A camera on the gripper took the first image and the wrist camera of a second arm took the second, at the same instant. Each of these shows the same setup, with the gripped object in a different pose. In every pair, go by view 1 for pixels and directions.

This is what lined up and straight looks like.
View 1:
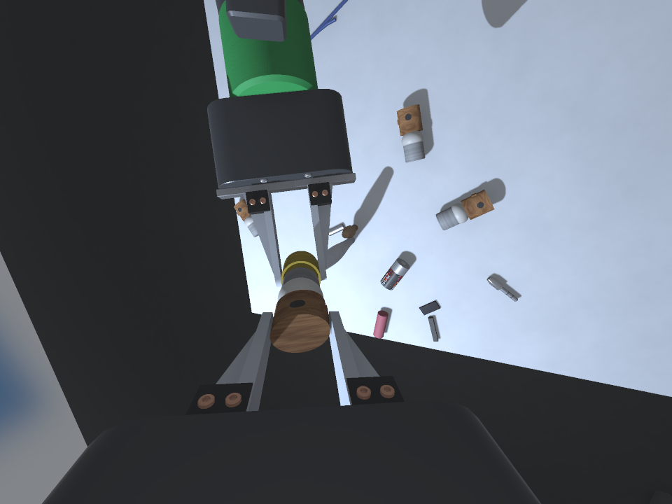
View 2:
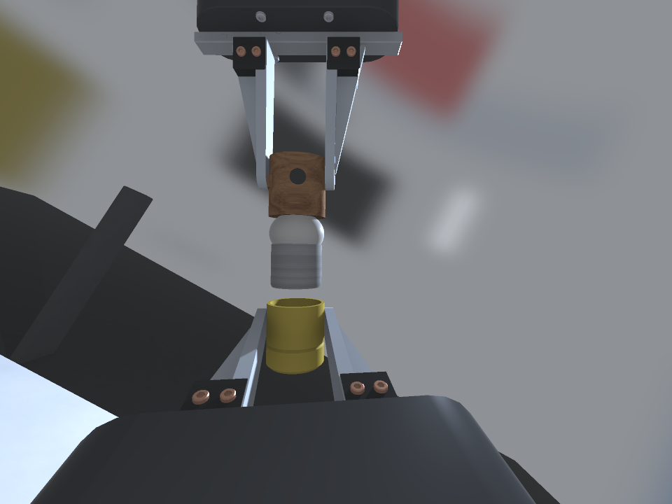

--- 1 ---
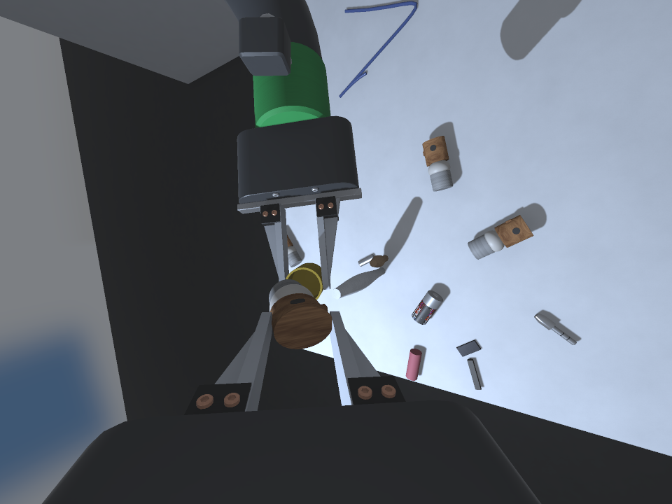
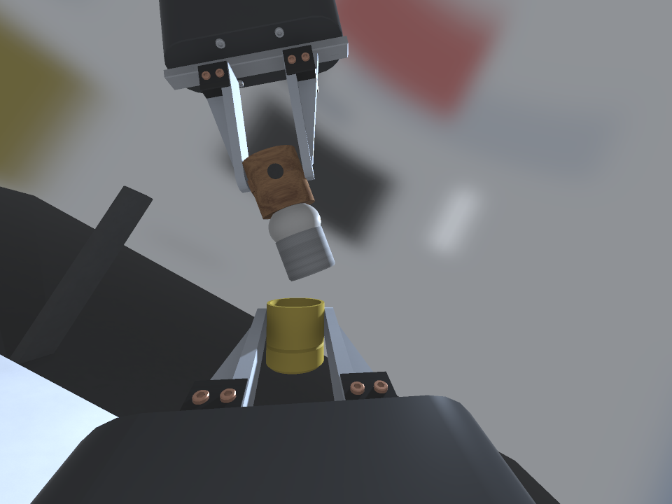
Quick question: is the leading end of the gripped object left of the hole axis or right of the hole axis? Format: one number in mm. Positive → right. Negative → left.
-9

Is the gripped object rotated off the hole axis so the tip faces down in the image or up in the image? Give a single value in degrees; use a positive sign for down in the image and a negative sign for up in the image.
0.7

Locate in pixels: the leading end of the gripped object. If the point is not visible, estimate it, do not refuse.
(287, 297)

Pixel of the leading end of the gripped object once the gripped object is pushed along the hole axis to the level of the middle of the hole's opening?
(292, 292)

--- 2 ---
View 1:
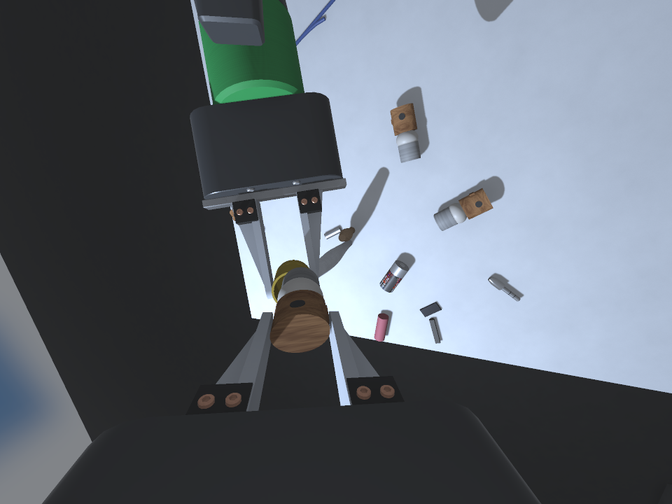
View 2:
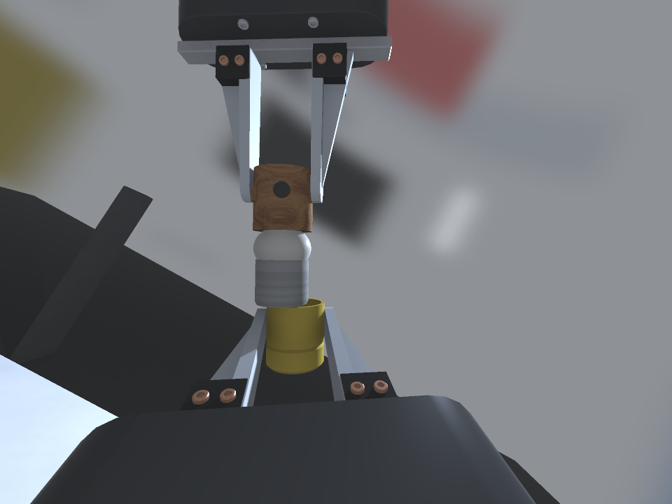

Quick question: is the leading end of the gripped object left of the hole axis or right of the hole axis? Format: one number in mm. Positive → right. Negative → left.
6

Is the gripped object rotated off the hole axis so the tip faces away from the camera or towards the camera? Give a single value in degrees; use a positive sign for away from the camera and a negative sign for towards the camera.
0.0

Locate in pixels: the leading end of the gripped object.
(301, 283)

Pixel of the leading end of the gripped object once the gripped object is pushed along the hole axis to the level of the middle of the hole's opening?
(301, 283)

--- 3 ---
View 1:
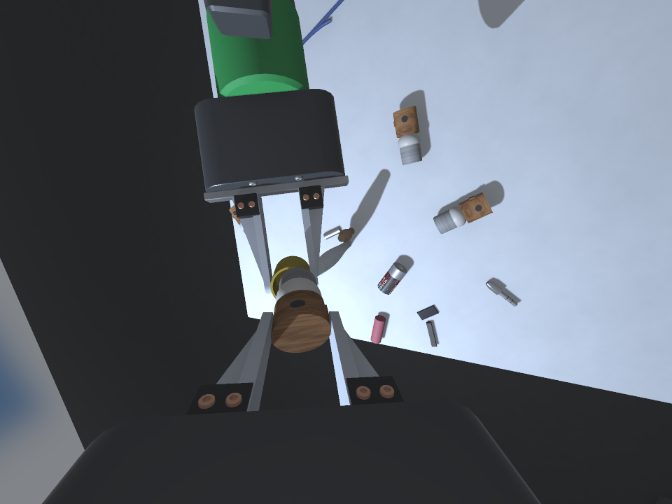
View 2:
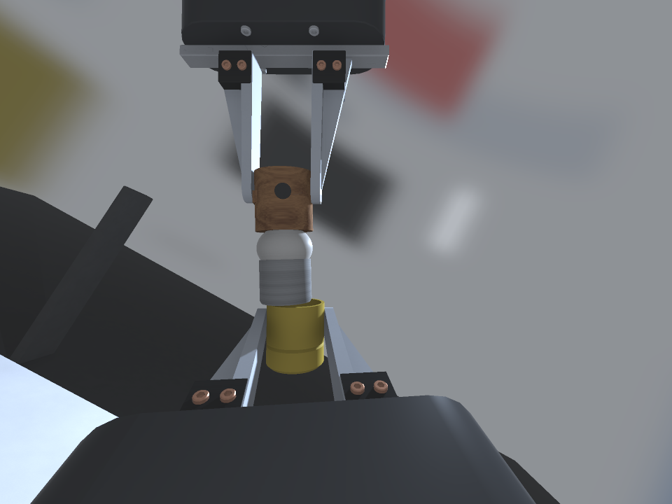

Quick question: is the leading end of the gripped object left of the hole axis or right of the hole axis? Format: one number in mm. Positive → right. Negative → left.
5

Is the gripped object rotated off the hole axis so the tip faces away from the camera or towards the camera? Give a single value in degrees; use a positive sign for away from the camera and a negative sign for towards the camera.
-0.3

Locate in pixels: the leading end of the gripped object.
(298, 284)

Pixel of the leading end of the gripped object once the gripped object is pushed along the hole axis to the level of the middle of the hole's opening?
(298, 283)

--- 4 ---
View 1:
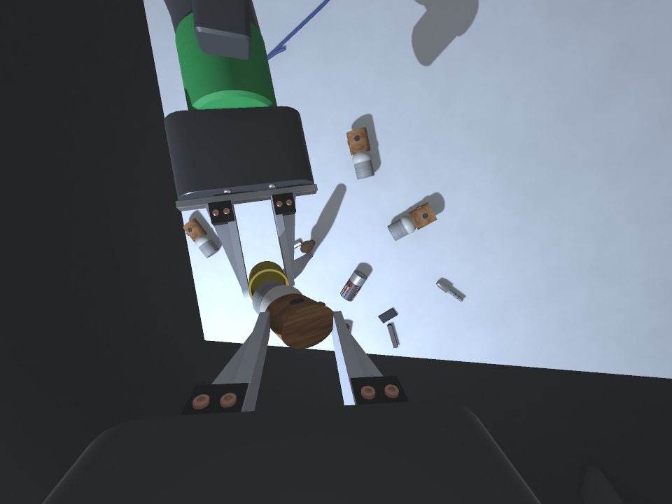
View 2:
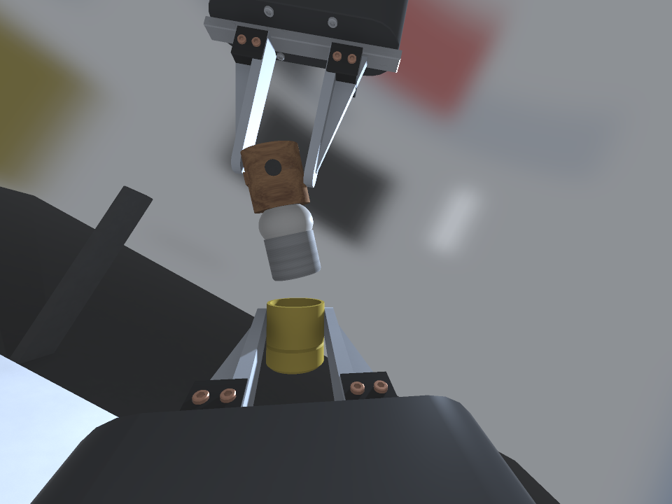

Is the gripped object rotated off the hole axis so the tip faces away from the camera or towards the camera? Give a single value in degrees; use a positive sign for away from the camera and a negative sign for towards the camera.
3.6

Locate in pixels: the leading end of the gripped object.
(270, 299)

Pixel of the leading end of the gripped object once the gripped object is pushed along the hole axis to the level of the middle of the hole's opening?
(269, 293)

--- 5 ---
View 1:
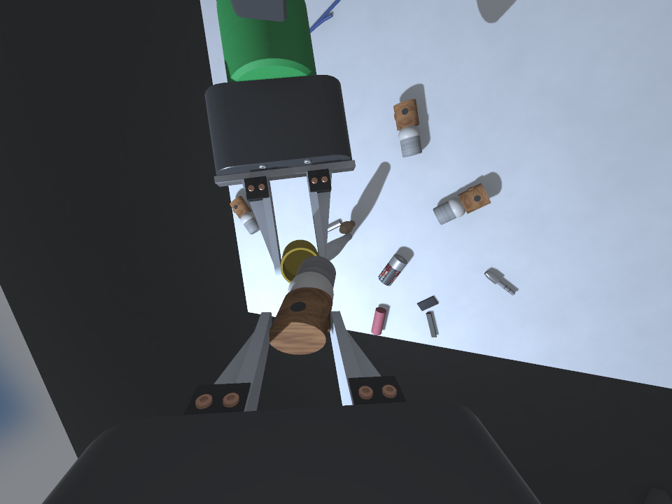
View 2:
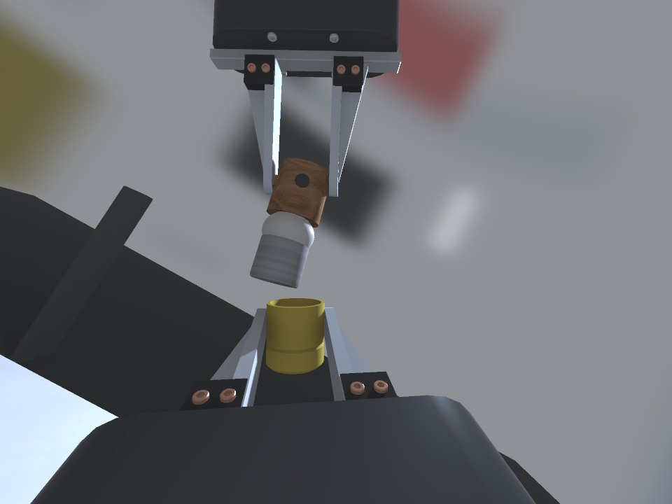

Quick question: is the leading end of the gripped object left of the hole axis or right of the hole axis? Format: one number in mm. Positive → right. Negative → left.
12

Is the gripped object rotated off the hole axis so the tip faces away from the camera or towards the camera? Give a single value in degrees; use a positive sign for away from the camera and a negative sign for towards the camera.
-10.5

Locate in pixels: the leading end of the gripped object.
(317, 271)

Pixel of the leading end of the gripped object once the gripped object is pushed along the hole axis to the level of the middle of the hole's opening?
(316, 267)
